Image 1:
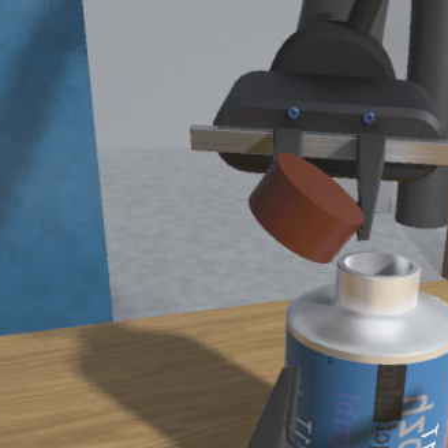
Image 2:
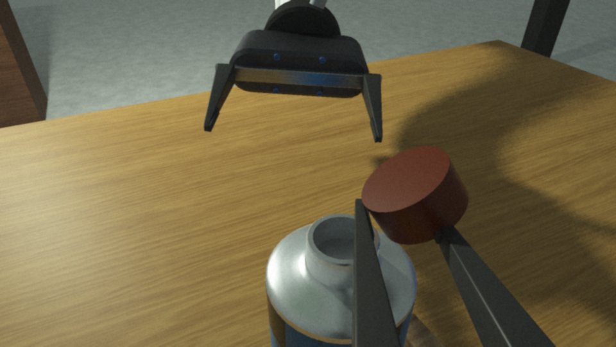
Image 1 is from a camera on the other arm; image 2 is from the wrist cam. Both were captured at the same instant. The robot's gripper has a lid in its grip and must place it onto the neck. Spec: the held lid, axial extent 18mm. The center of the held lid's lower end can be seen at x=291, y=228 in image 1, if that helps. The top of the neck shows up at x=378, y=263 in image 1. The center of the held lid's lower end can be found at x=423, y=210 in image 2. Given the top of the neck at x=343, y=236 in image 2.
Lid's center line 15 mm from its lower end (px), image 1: x=317, y=194
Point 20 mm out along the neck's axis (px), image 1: x=383, y=208
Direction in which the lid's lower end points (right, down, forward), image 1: [-0.60, 0.69, 0.40]
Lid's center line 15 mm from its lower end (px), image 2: x=406, y=182
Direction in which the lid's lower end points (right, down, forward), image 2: [0.55, 0.73, 0.41]
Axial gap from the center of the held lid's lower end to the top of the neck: 12.0 mm
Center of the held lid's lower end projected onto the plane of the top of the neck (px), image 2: x=418, y=232
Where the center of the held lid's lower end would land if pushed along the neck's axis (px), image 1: x=291, y=261

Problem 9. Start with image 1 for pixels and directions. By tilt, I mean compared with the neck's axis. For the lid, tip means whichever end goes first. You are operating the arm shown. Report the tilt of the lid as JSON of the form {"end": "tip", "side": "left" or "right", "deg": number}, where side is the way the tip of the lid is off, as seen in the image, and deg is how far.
{"end": "tip", "side": "left", "deg": 34}

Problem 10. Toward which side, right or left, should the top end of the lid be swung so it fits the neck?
left

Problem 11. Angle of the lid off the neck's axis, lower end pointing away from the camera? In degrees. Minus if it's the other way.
5

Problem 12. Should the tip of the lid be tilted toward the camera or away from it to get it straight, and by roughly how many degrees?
Toward the camera, 5°

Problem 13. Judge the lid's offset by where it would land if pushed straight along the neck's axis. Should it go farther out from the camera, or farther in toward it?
Farther out from the camera, 3.1 mm.

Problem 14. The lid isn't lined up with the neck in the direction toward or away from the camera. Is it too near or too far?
Too near
